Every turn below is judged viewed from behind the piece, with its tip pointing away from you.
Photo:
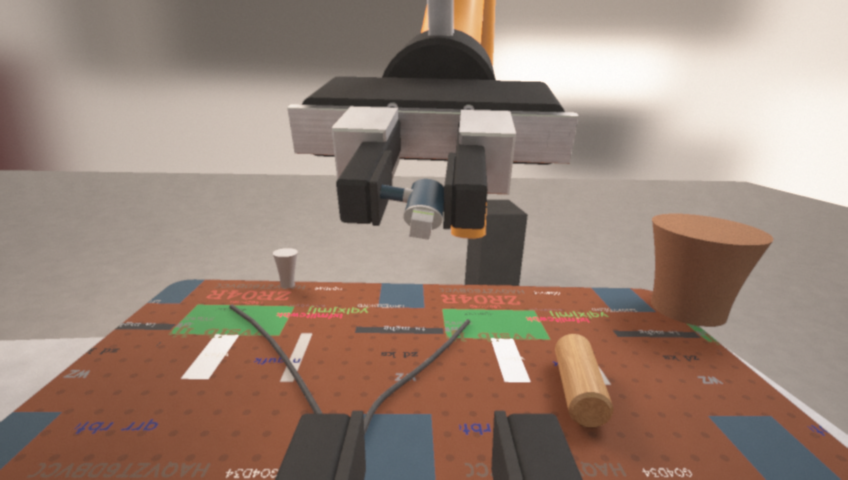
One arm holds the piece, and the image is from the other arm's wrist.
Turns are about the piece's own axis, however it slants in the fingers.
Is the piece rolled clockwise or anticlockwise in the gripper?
Anticlockwise
